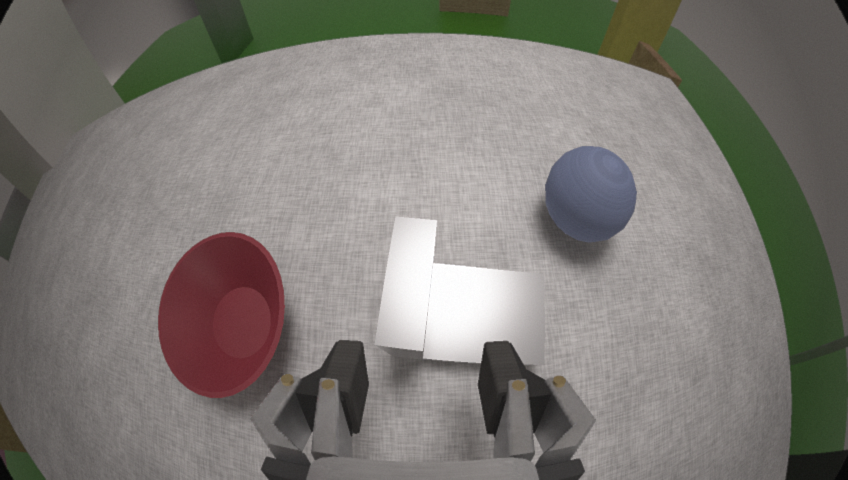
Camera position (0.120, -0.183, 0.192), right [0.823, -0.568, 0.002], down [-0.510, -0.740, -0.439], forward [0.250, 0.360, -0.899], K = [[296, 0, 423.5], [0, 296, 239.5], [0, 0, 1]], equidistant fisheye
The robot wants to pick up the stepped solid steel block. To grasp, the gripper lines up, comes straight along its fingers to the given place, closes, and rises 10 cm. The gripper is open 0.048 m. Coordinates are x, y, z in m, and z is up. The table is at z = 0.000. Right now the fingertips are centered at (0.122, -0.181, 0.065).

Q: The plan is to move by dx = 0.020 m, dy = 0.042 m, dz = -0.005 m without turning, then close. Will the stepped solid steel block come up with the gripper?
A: Yes.

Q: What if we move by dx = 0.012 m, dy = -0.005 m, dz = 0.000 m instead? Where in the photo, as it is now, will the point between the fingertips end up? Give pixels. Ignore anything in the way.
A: (454, 359)

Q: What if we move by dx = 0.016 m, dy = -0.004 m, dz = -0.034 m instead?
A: (452, 357)

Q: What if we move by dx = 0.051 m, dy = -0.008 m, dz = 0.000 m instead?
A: (525, 311)

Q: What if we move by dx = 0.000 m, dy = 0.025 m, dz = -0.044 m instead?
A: (398, 332)
